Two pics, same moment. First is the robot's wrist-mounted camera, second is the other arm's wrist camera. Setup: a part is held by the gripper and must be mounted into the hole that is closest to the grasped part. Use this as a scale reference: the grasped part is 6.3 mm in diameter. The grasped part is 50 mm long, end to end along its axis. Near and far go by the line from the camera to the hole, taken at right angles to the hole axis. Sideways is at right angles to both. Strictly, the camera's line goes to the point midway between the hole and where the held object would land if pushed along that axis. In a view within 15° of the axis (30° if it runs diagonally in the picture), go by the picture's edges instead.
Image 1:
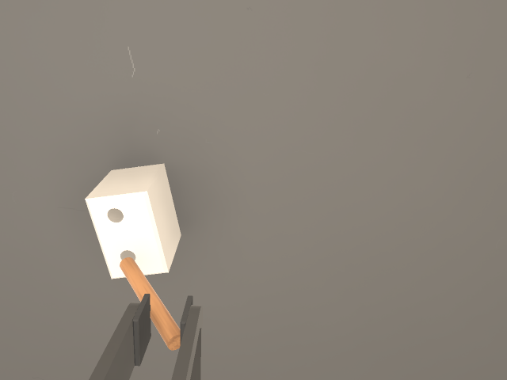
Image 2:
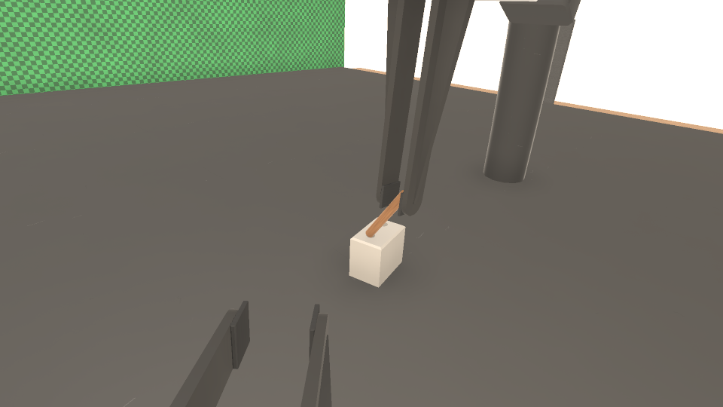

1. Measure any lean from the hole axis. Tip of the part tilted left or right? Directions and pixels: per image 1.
Left
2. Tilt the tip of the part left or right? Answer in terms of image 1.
Right
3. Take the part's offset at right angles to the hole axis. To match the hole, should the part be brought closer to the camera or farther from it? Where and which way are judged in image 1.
Closer
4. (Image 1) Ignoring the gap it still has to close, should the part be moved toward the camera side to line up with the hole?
Yes
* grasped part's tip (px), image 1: (127, 263)
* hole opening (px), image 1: (128, 256)
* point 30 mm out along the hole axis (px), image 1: (103, 303)
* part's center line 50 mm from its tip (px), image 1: (176, 341)
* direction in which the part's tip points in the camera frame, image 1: [-0.55, -0.37, 0.74]
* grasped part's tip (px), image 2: (369, 233)
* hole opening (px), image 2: (370, 235)
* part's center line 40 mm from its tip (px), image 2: (397, 202)
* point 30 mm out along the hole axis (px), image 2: (372, 198)
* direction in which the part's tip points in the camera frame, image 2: [-0.43, 0.55, 0.71]
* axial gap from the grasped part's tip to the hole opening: 2.4 mm
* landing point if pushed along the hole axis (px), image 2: (369, 236)
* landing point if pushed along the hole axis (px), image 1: (128, 260)
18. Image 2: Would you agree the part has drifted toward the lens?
Yes
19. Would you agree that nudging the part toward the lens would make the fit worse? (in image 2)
Yes
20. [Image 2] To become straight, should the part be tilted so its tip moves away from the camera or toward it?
It should be tilted so its tip moves toward the camera.
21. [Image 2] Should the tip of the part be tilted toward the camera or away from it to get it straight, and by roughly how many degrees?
Toward the camera, 24°
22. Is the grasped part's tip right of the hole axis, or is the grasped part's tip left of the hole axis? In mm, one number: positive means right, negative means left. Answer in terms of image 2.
-1.0
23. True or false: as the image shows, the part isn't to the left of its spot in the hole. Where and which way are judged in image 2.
False
